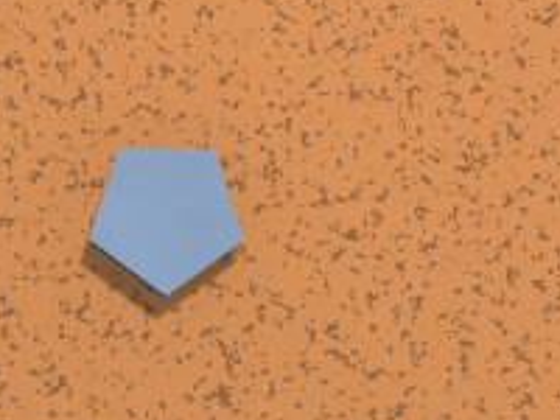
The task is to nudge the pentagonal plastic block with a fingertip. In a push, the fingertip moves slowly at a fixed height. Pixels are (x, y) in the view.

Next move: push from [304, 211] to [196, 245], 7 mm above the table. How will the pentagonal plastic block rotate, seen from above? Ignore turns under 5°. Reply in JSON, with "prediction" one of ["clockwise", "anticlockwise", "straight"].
{"prediction": "clockwise"}
